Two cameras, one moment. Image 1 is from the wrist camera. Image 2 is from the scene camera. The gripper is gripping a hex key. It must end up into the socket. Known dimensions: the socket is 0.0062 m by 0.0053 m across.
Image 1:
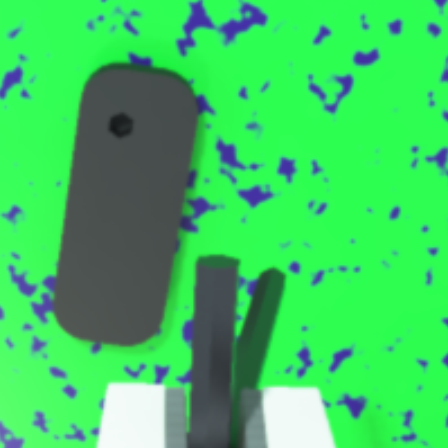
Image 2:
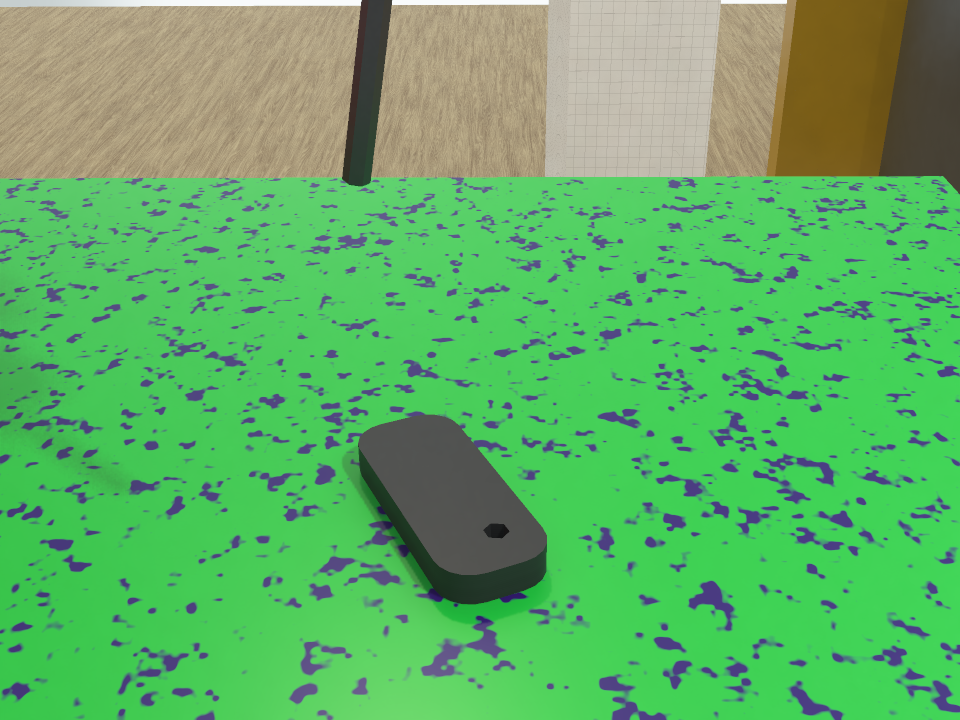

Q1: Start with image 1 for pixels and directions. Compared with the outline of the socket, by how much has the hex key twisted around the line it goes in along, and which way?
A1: Anticlockwise, 7.5°.

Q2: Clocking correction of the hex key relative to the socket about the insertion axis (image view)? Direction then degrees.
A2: CW 7.5 deg

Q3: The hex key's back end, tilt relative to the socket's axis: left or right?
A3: Left

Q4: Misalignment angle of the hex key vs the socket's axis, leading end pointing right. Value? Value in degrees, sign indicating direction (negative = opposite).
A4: 9.9

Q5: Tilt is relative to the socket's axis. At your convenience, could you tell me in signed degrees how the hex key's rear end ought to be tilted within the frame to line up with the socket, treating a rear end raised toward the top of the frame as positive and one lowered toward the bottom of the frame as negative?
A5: -1.9°

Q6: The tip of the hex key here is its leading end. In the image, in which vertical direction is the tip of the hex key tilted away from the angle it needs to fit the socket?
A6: Down

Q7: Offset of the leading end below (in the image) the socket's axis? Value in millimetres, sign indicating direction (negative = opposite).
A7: 5
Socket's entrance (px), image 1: (121, 125)
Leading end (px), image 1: (272, 280)
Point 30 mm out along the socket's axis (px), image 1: (118, 160)
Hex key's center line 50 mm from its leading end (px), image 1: (239, 392)
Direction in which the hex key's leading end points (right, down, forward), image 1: [0.19, -0.39, 0.90]
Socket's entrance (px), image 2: (496, 530)
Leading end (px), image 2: (356, 182)
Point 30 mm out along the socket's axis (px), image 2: (496, 420)
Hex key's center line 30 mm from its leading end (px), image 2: (374, 17)
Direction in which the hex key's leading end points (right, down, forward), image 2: [-0.16, 0.89, 0.43]
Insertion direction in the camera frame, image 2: [0.01, 0.87, 0.50]
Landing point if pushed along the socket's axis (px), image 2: (380, 562)
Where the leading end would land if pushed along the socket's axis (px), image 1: (242, 145)

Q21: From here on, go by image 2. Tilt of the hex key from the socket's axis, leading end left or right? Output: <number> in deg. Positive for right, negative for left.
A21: -9.5

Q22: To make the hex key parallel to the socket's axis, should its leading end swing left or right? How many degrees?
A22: Right, 9.5°

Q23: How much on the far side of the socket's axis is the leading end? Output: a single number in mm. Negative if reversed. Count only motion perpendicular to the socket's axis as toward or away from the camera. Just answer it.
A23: -10
